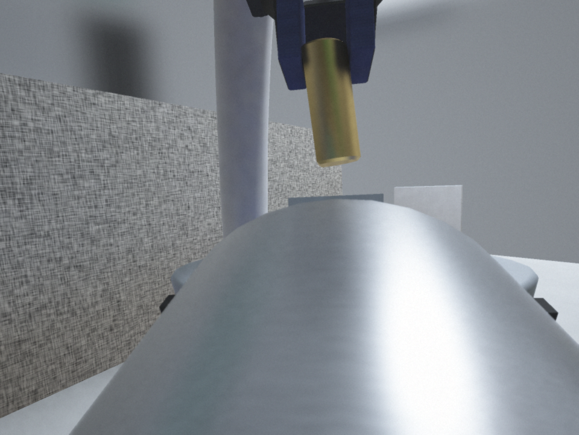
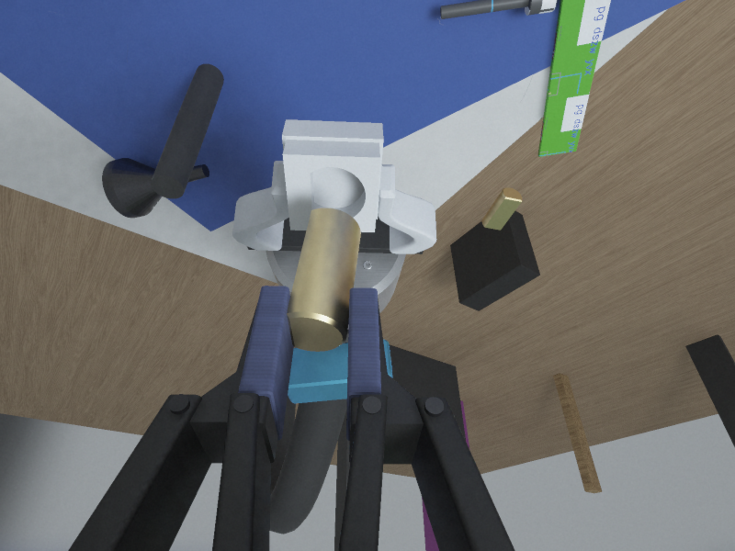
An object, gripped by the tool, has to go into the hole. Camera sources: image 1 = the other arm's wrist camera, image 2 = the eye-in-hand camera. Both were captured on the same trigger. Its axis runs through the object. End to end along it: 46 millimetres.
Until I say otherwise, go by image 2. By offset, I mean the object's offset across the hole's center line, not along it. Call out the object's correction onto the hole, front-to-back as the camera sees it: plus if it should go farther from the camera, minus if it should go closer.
-4 mm
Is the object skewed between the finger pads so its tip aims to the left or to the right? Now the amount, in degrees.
right, 5.6 degrees
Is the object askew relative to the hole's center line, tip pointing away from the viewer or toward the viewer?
toward
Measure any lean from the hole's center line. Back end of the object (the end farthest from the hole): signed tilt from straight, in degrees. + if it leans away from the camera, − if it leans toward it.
7.2°
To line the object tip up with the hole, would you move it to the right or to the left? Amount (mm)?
0 mm
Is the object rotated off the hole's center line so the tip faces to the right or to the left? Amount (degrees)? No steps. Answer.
right, 5.1 degrees
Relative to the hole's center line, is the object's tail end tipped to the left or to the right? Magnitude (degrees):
left, 5.1 degrees
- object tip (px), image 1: [333, 164]
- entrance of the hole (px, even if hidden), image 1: [334, 199]
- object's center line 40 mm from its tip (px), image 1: [320, 67]
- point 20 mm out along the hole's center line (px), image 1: [333, 154]
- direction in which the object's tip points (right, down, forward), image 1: [0.14, 0.99, 0.07]
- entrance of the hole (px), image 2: [332, 196]
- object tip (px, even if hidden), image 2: [330, 228]
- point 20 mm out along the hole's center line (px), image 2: [329, 228]
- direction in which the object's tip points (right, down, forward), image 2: [0.09, -0.79, 0.61]
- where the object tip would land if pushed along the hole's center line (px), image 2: [332, 204]
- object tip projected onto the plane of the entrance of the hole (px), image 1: [334, 198]
